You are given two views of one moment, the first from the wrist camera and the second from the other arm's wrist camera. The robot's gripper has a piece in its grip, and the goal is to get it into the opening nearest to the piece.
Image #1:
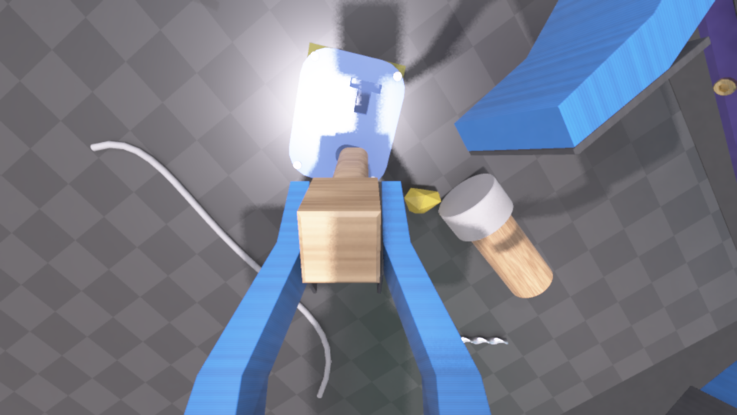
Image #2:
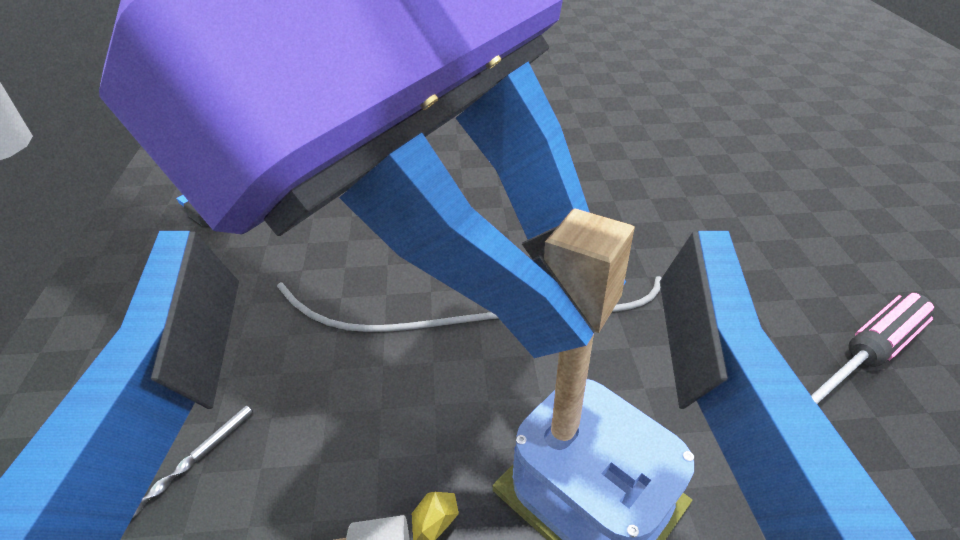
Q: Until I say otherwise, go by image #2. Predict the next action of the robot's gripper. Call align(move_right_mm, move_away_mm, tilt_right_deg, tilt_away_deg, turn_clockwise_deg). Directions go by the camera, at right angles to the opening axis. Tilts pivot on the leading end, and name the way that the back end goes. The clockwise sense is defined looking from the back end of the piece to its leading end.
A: align(-1.0, 1.9, 2, -3, 13)

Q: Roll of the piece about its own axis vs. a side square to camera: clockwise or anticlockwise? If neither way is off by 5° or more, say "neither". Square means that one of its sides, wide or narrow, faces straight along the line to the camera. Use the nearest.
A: Clockwise

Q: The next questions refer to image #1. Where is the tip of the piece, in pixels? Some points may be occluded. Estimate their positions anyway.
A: (353, 156)

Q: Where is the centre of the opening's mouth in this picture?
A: (350, 156)

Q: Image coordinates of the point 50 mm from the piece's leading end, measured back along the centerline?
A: (349, 189)

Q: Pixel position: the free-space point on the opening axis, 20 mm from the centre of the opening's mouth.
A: (351, 164)

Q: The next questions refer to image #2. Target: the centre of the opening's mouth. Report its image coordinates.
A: (561, 433)

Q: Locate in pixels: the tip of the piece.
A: (565, 427)

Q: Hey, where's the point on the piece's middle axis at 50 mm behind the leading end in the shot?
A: (576, 341)

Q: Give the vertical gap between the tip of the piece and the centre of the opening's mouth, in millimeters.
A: 8 mm

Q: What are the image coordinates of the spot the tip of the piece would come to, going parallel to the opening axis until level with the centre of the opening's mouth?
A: (563, 437)

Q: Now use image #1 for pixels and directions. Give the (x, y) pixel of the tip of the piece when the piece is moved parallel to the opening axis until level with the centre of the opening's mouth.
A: (353, 153)
